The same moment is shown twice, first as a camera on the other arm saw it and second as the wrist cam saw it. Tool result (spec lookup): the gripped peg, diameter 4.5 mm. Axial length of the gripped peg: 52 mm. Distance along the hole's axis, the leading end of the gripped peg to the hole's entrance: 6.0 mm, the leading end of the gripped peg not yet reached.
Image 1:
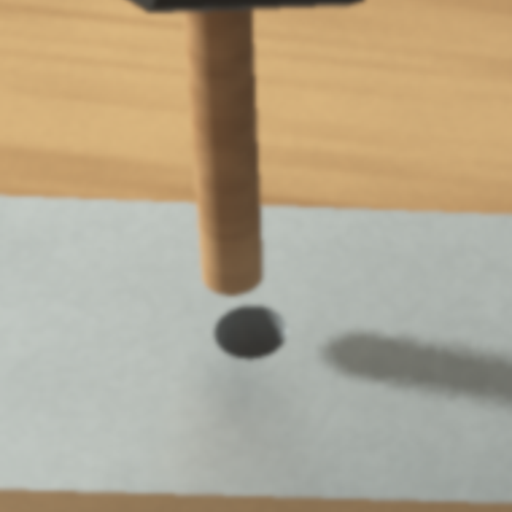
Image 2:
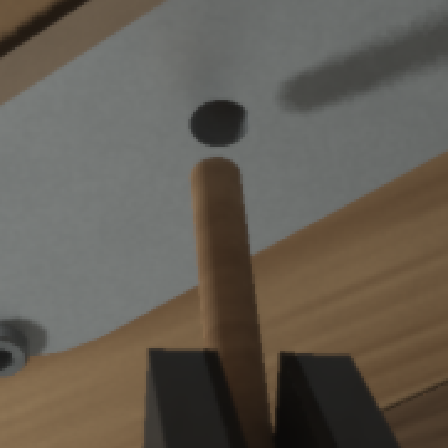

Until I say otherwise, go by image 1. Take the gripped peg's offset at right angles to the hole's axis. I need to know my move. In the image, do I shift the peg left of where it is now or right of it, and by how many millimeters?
Right of it, 1.1 mm
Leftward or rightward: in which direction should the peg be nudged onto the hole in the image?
Rightward
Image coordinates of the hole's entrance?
(251, 331)
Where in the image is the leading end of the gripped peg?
(233, 278)
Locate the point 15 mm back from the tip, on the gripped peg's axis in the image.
(224, 128)
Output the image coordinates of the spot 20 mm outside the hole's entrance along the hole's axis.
(241, 139)
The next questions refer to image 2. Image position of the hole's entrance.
(219, 123)
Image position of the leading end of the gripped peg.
(214, 173)
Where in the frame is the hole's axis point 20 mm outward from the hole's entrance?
(237, 277)
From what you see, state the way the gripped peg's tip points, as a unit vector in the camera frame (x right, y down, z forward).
[0.00, -0.64, 0.77]
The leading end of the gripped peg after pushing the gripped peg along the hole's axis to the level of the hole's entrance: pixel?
(210, 130)
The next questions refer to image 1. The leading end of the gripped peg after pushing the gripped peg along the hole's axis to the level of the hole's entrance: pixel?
(236, 332)
